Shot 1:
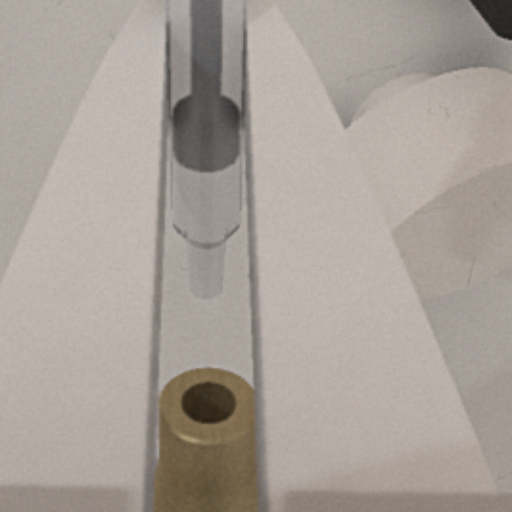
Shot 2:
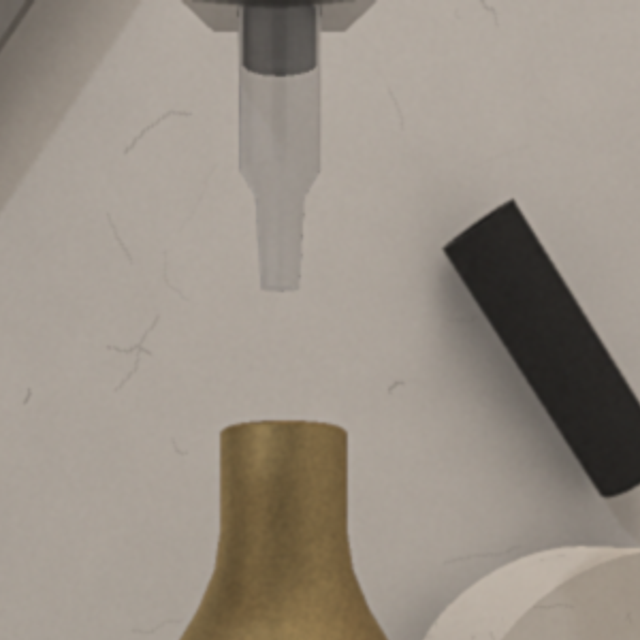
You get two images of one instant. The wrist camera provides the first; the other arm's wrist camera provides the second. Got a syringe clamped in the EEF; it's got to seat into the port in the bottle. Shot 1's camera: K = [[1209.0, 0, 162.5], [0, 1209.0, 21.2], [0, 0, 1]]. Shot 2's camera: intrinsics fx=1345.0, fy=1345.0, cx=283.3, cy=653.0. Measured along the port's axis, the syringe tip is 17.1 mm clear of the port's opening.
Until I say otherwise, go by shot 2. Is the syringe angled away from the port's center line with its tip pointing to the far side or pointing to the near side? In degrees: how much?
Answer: Far side, 6°

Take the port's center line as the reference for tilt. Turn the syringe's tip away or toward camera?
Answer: toward

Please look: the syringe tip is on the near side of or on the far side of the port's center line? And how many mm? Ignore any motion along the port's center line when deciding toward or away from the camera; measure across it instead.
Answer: Far side, 4.8 mm

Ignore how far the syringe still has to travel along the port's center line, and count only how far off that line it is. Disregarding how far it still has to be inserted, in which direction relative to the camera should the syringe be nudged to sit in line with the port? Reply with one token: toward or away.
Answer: toward
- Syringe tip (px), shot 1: [206, 286]
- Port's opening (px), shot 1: [208, 402]
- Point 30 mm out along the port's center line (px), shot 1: [209, 234]
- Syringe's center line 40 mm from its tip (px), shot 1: [206, 53]
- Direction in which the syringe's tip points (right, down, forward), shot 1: [0.02, 0.82, 0.58]
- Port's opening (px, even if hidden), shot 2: [283, 430]
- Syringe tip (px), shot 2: [280, 288]
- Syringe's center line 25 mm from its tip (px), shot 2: [279, 62]
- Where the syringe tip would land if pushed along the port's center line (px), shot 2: [280, 436]
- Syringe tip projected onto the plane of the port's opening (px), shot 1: [205, 377]
